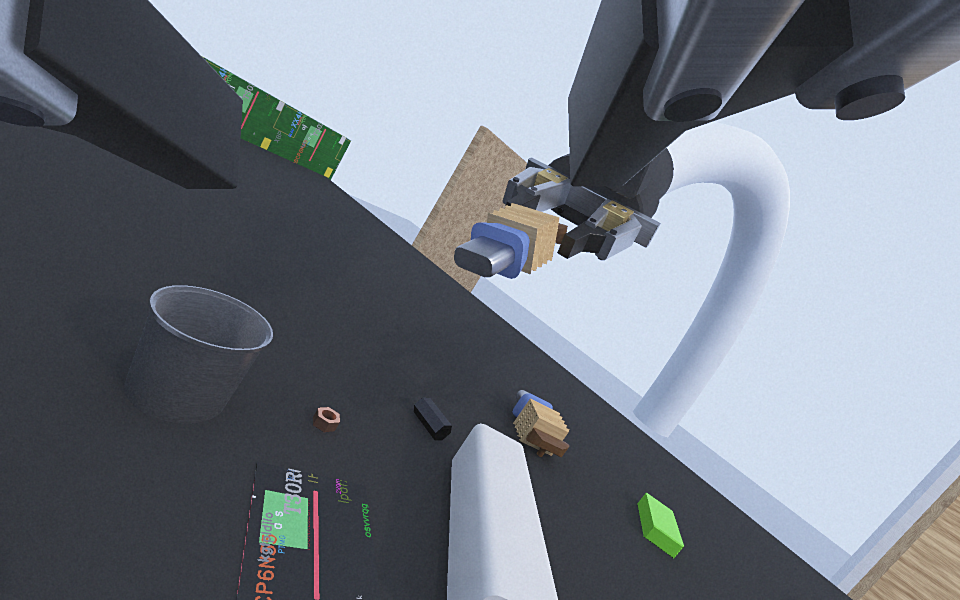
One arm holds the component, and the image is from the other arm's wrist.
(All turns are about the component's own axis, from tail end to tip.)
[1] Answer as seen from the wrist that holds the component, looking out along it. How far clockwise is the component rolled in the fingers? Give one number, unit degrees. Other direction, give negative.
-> 12

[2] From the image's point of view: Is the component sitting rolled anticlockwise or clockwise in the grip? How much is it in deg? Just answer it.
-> 12 degrees anticlockwise
